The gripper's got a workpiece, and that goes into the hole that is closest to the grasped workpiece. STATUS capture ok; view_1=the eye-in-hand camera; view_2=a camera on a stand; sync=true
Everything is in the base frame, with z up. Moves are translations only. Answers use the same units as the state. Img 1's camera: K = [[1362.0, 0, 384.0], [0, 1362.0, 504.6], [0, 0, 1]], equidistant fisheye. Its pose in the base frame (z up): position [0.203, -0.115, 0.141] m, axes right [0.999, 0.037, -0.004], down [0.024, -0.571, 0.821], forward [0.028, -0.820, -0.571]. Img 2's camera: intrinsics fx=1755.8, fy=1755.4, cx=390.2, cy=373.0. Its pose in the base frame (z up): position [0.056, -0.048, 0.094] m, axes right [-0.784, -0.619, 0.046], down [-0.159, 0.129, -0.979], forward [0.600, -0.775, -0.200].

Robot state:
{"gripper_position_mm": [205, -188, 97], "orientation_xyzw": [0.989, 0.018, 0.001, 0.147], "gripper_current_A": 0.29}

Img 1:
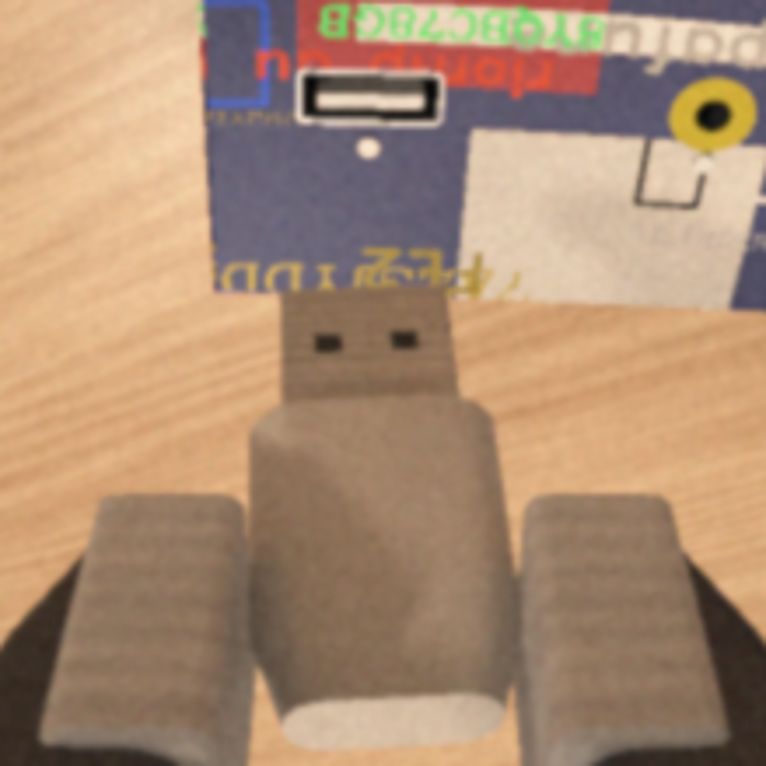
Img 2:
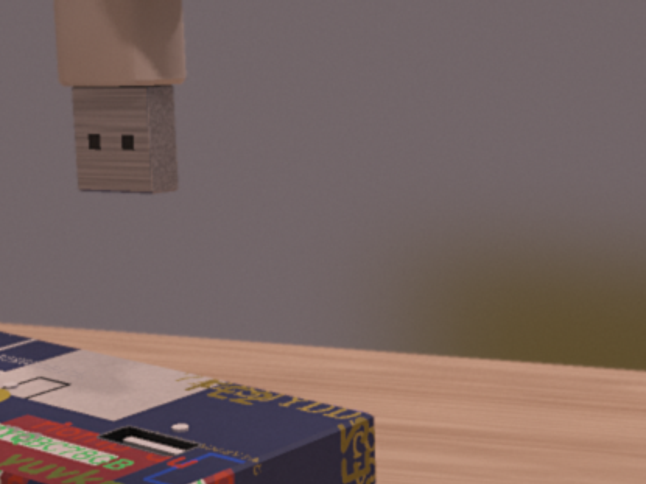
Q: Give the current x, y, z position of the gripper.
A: [205, -188, 97]

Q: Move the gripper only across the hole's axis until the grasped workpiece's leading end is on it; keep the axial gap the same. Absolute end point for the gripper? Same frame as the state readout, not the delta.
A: [205, -189, 97]

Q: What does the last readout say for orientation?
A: [0.989, 0.018, 0.001, 0.147]
